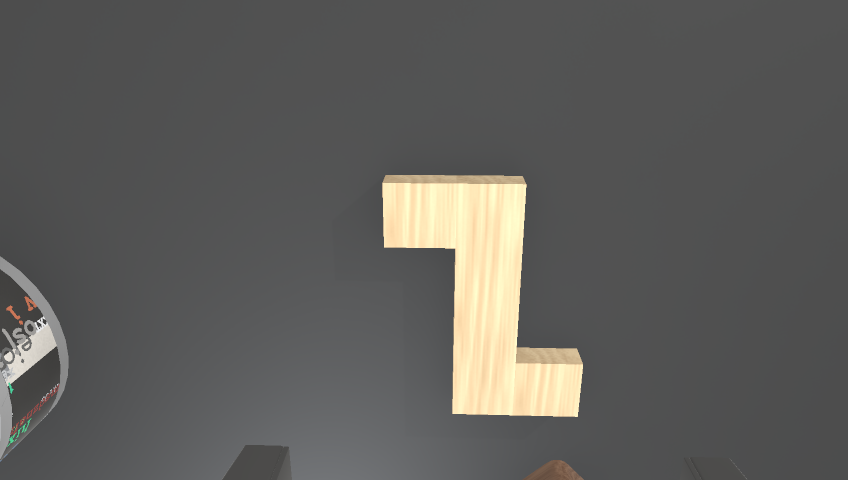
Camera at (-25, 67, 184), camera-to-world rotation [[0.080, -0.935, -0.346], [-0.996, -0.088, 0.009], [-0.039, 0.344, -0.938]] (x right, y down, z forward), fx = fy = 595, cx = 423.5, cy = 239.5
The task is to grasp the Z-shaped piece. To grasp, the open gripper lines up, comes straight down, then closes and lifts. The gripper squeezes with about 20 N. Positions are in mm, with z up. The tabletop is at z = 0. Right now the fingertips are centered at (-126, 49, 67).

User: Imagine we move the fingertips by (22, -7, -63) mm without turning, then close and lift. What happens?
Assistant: It's held firmly, and lifts cleanly.

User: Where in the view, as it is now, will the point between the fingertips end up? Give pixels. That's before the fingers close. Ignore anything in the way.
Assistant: (500, 283)

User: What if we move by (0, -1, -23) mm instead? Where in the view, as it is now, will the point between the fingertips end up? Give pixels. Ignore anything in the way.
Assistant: (483, 414)

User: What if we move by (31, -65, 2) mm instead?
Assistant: (792, 391)
